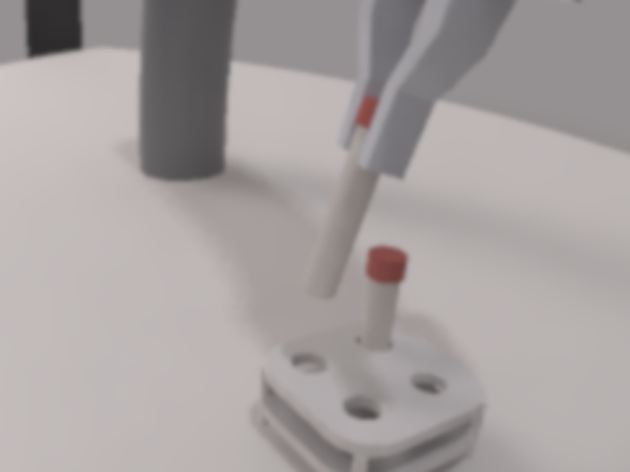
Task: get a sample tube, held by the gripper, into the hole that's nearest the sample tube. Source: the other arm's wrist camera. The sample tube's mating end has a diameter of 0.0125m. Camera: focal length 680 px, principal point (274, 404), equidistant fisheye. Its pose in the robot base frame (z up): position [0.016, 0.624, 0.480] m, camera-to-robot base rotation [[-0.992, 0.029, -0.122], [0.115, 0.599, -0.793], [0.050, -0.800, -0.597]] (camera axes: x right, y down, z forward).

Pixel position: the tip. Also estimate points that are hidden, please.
(317, 291)
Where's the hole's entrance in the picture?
(310, 362)
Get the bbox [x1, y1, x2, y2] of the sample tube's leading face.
[302, 283, 332, 299]
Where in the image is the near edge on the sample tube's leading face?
(317, 297)
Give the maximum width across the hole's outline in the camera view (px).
36 px
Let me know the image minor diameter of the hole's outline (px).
20 px
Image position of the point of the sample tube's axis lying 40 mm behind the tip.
(355, 187)
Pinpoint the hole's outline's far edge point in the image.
(311, 352)
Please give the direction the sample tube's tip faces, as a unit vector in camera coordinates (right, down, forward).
[-0.29, 0.80, 0.53]
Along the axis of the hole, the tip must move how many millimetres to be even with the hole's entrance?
31 mm
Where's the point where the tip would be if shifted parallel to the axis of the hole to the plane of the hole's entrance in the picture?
(311, 364)
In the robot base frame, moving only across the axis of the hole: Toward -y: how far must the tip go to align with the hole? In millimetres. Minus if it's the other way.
+1
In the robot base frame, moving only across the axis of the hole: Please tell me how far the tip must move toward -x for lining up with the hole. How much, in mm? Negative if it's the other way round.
0
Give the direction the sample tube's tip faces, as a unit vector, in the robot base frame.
[0.25, 0.03, -0.97]
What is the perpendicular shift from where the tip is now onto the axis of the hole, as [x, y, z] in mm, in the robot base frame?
[-0.1, -1.5, 0.0]
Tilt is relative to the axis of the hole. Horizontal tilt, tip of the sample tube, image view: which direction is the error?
Left
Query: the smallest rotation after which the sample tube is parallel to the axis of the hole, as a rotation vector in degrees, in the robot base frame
[-2, 14, 0]
